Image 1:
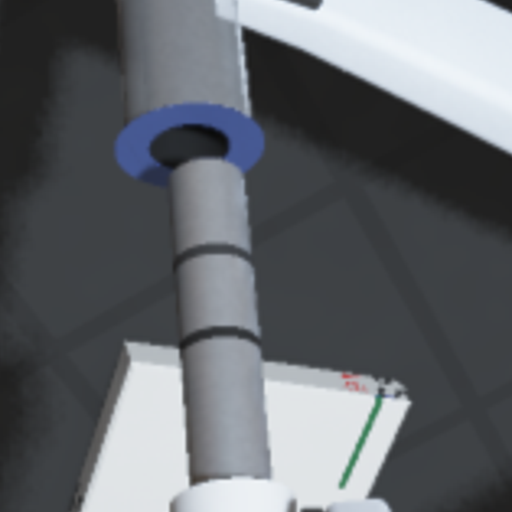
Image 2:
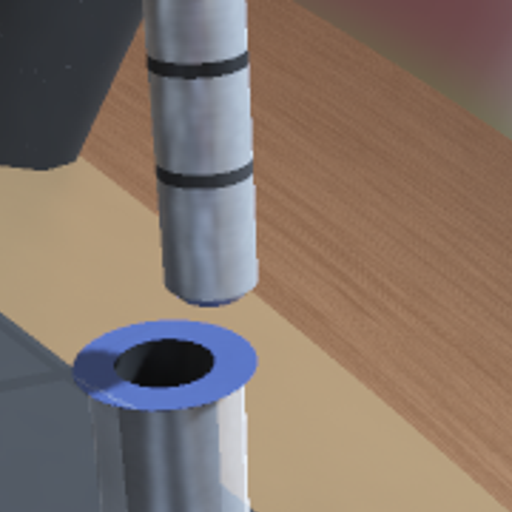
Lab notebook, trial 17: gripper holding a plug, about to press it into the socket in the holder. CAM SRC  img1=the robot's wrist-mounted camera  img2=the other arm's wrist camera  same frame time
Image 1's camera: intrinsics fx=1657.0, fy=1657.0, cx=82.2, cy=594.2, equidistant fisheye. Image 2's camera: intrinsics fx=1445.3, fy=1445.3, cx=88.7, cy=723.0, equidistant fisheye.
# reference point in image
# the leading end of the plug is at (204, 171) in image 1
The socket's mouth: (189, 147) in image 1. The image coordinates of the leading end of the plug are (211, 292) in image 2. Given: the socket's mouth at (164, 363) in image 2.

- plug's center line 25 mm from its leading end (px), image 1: (227, 443)
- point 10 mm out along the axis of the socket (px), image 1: (198, 244)
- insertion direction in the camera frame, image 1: [-0.04, -0.94, 0.34]
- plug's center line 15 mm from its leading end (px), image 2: (199, 85)
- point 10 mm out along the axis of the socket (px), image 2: (154, 233)
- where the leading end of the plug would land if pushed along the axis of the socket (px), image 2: (214, 356)
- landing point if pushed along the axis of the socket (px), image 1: (200, 123)

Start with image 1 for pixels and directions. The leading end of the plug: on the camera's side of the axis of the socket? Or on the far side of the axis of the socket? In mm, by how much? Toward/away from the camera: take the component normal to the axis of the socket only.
camera's side, 3 mm

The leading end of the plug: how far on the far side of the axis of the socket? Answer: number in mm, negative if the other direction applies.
-3

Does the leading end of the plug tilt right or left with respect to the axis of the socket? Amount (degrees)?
0.0°
